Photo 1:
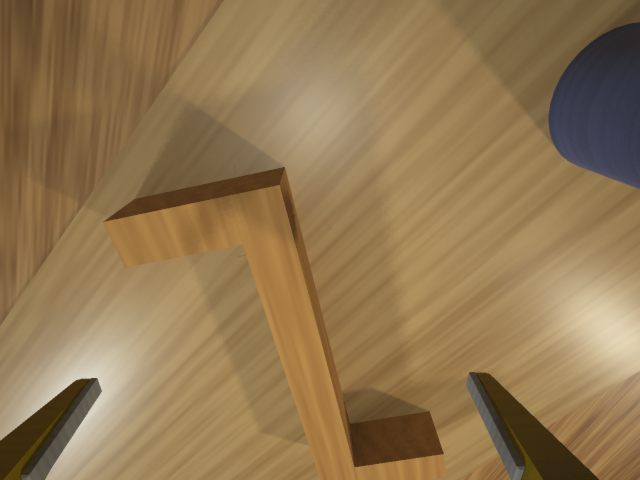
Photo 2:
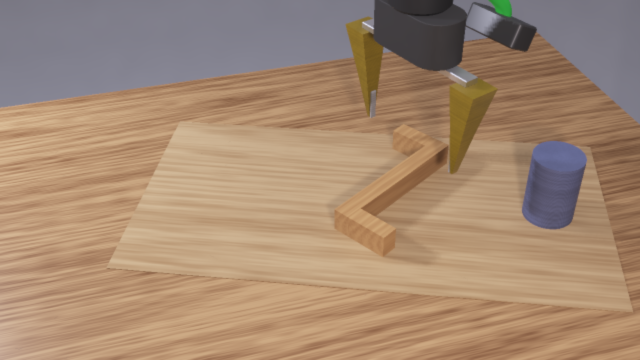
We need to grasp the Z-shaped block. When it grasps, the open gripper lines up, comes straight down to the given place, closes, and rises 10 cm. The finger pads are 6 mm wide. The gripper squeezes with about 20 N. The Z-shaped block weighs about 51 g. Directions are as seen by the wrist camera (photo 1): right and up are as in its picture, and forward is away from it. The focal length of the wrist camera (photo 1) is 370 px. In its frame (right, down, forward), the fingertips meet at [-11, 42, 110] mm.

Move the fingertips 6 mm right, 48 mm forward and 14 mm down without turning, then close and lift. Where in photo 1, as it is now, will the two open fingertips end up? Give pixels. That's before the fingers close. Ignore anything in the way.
[181, 373] and [436, 369]

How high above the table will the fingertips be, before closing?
9 mm

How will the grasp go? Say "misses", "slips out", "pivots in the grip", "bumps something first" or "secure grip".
secure grip

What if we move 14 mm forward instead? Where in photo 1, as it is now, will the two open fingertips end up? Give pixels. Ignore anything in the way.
[124, 367] and [449, 362]

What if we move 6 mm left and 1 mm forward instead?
[84, 382] and [446, 376]
